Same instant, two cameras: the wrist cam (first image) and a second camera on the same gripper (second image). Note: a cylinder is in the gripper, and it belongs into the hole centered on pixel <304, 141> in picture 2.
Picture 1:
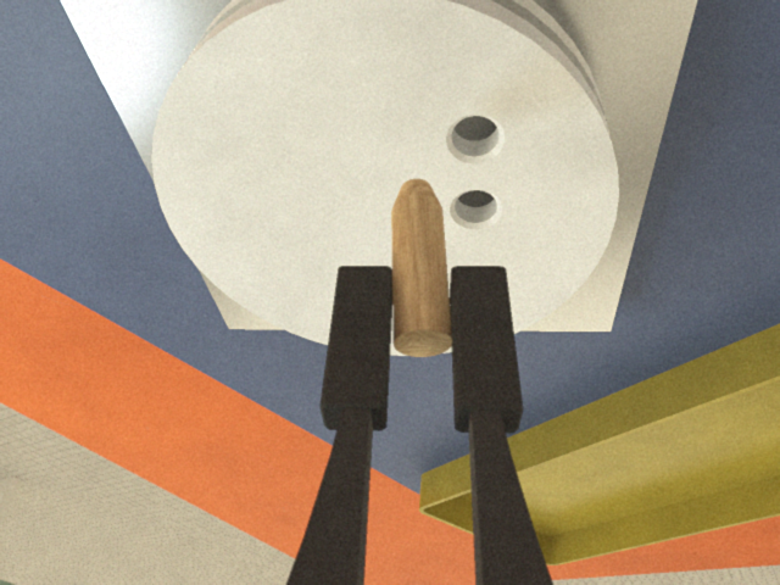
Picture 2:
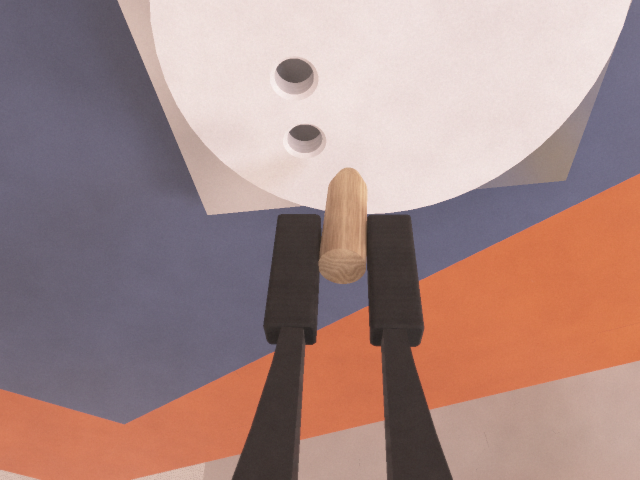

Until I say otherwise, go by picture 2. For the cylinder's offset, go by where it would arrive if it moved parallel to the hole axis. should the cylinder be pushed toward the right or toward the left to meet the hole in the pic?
toward the left

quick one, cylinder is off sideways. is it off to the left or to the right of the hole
to the right

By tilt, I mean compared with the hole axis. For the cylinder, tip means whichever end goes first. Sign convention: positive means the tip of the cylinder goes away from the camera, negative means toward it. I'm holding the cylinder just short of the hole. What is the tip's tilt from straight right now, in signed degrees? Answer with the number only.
9

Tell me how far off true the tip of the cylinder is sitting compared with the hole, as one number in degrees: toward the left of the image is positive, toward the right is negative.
-6°
